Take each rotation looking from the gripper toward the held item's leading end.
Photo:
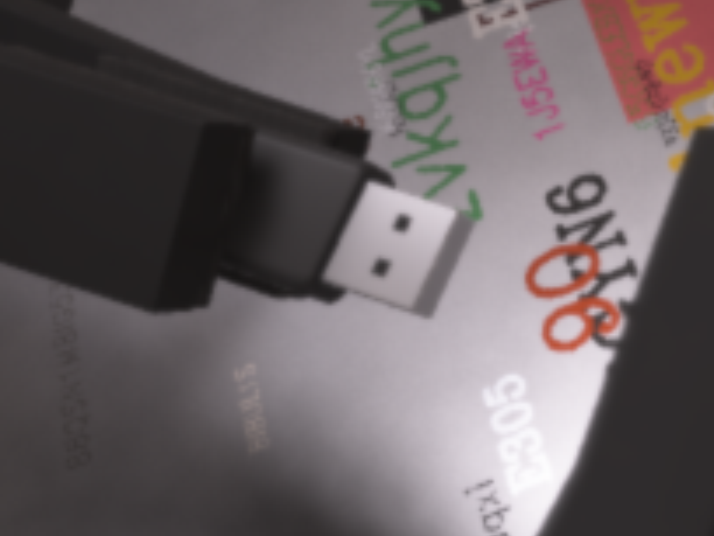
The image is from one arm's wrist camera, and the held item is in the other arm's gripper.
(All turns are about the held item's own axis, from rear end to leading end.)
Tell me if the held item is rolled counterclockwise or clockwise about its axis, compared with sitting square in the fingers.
Counterclockwise
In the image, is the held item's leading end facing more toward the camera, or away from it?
Toward
